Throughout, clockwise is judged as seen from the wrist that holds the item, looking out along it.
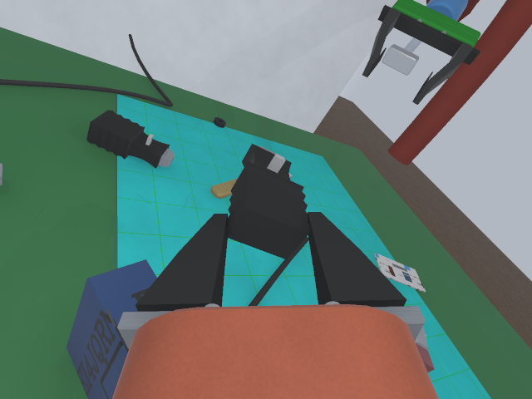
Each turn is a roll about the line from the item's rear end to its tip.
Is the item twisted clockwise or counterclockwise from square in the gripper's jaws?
clockwise
